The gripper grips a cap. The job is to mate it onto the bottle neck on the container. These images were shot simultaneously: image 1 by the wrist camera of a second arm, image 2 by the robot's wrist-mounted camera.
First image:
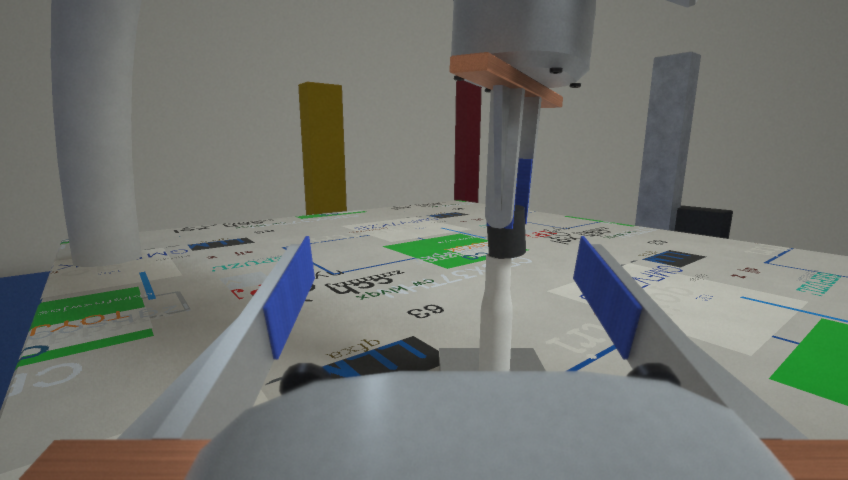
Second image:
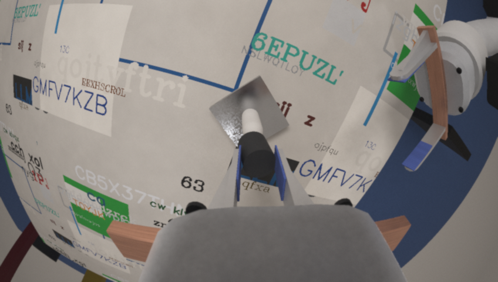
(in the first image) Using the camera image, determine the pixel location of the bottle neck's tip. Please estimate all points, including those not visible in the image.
(498, 255)
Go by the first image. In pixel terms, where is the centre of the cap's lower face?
(507, 252)
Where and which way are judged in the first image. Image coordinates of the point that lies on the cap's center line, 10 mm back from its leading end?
(506, 233)
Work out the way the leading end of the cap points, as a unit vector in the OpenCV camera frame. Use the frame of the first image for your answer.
[0.12, 0.95, 0.29]
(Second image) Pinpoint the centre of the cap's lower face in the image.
(252, 144)
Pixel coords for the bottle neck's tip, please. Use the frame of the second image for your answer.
(255, 148)
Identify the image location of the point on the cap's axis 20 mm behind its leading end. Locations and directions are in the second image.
(259, 162)
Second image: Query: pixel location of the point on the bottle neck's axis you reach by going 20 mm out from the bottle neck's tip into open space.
(258, 164)
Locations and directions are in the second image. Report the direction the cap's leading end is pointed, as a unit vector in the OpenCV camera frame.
[-0.17, -0.50, 0.85]
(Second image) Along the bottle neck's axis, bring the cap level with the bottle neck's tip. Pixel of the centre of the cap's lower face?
(252, 143)
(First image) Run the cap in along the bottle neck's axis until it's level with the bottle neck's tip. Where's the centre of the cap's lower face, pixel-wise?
(507, 255)
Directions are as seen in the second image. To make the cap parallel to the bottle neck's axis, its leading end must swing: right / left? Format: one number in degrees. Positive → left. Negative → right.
-7
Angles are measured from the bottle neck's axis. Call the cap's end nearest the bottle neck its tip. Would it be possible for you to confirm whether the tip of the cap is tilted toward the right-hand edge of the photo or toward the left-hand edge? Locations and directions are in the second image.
It is tilted toward the left-hand edge.
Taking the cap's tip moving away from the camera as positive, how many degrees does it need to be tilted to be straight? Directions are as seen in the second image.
4°
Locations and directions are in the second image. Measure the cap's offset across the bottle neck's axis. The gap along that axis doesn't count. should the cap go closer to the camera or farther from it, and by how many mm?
farther from the camera, 4 mm
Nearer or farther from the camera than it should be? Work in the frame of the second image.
nearer
